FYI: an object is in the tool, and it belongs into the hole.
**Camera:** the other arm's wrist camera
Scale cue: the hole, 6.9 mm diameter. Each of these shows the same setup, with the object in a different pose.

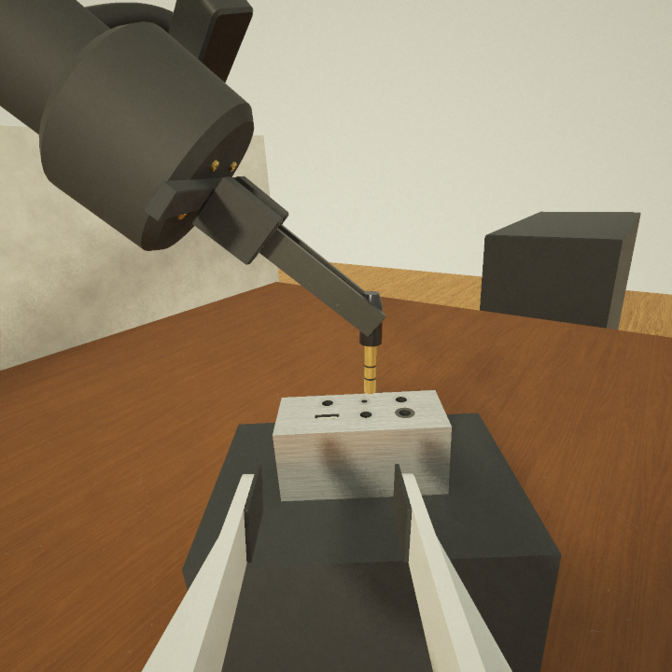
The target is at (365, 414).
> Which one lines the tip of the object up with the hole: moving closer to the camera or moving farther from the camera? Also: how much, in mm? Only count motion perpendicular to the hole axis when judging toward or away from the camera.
3.0 mm farther

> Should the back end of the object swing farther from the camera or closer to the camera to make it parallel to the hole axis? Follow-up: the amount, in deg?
0.1° closer
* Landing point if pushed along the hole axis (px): (370, 417)

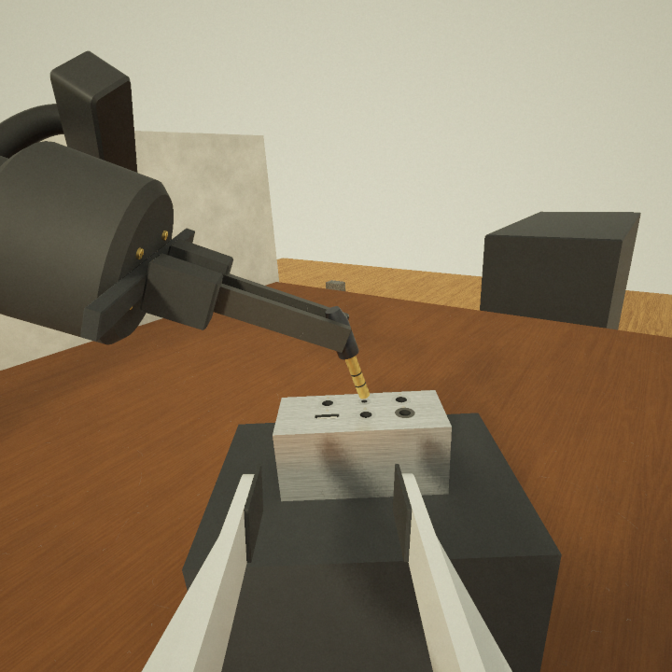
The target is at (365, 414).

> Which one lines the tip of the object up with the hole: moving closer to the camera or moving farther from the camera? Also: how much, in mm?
2.4 mm closer

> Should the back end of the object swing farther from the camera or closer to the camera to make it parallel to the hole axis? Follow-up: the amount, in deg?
6.7° farther
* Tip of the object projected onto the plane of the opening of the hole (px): (365, 412)

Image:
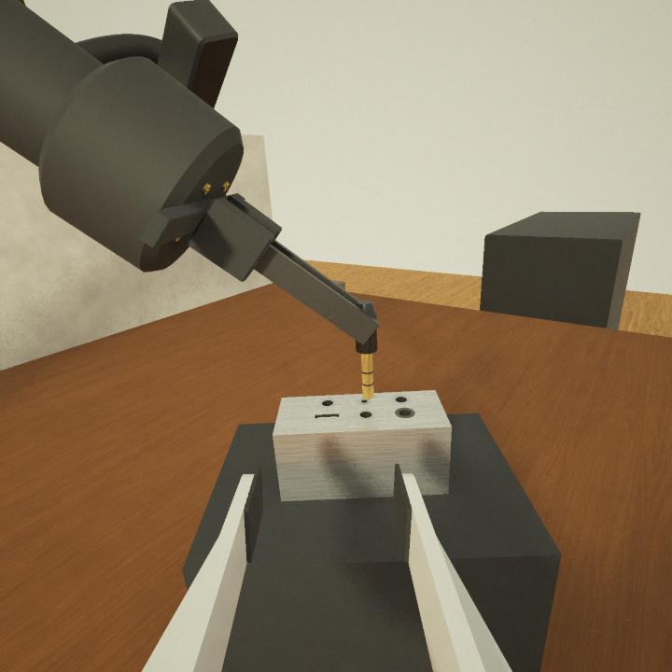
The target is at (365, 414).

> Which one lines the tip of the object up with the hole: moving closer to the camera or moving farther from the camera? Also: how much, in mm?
1.9 mm closer

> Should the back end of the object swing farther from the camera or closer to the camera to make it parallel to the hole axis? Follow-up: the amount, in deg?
1.2° farther
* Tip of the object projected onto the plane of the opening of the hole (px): (368, 412)

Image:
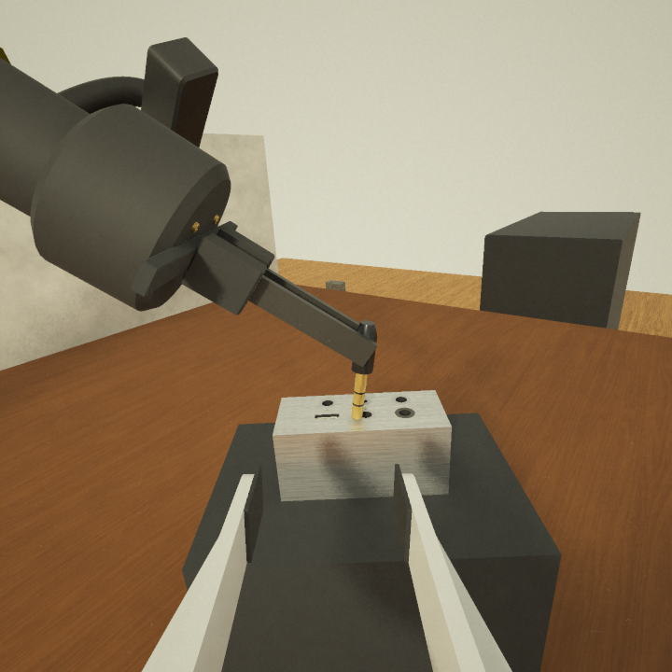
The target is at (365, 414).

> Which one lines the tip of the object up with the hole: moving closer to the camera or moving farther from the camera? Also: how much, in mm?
3.8 mm farther

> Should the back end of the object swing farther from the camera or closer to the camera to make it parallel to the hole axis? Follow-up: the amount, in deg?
1.3° closer
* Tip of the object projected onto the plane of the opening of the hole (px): (356, 418)

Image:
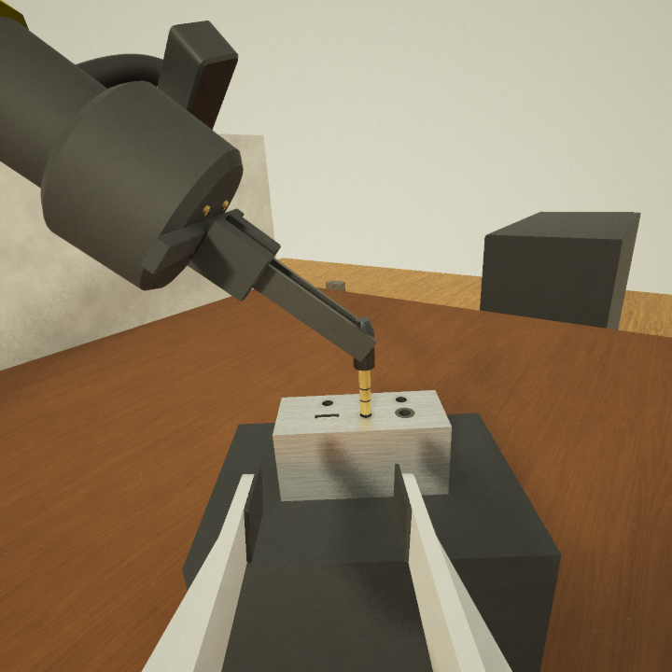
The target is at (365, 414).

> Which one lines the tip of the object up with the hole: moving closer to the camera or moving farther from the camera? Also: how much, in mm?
0.0 mm

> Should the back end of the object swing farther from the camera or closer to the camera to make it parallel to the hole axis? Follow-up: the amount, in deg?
0.0°
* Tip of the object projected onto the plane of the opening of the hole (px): (365, 414)

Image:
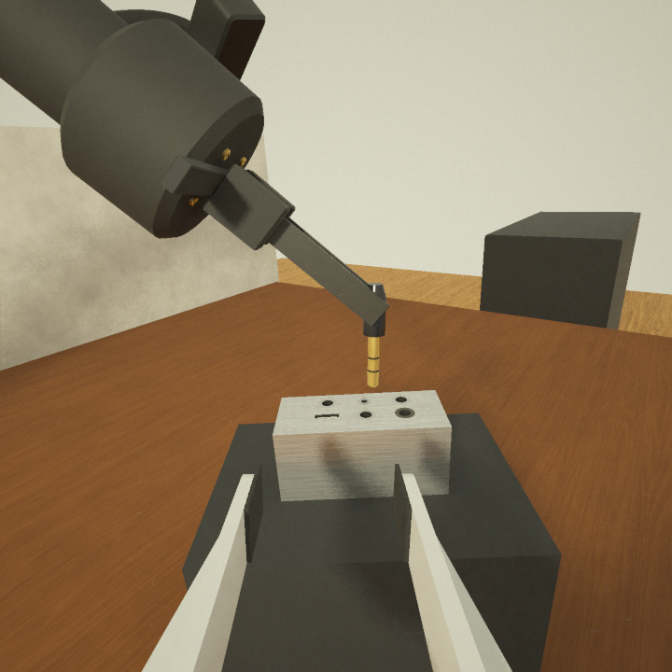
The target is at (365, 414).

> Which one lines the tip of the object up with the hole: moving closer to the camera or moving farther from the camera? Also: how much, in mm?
0.8 mm farther

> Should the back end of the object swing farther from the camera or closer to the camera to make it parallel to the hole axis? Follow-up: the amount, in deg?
4.0° closer
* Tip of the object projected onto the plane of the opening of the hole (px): (373, 415)

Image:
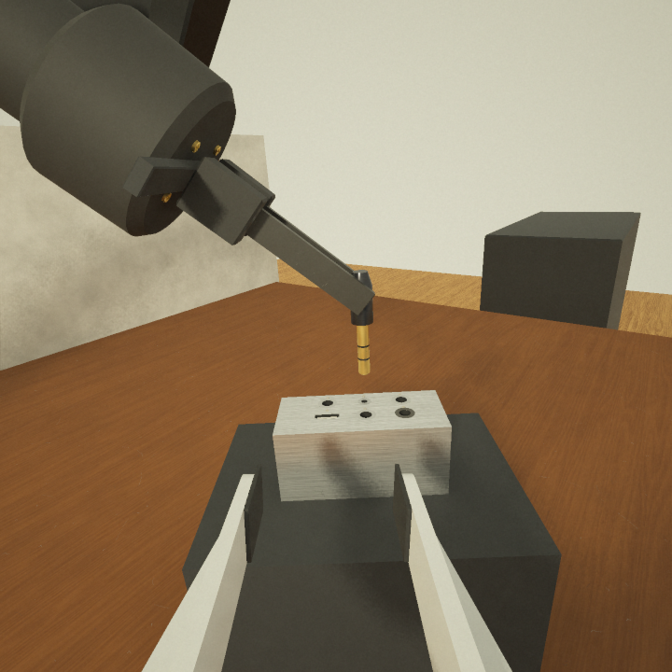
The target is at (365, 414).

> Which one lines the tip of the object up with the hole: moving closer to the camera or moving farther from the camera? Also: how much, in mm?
0.1 mm closer

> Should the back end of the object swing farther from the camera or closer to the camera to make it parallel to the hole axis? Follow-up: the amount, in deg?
0.1° closer
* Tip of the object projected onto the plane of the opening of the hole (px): (365, 414)

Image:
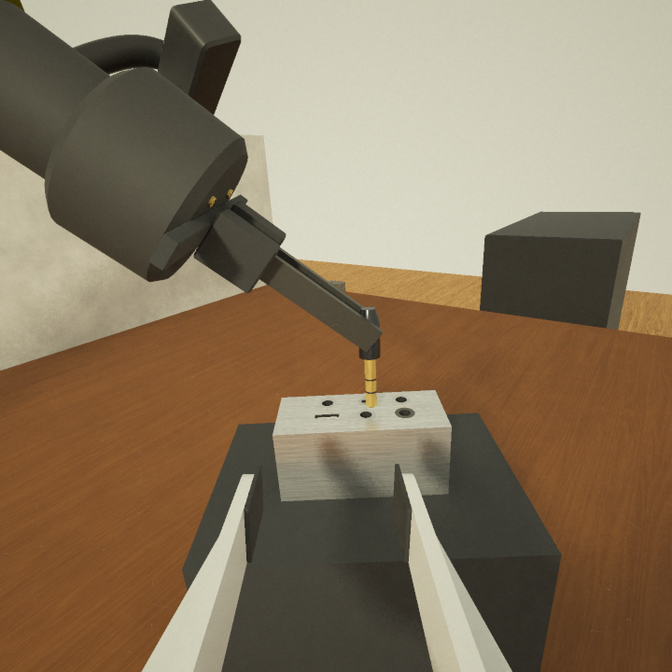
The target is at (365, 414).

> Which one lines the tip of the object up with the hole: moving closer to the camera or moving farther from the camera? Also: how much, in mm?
0.0 mm

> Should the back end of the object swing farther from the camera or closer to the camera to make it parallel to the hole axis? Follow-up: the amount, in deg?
4.5° closer
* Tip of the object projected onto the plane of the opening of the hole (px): (371, 414)
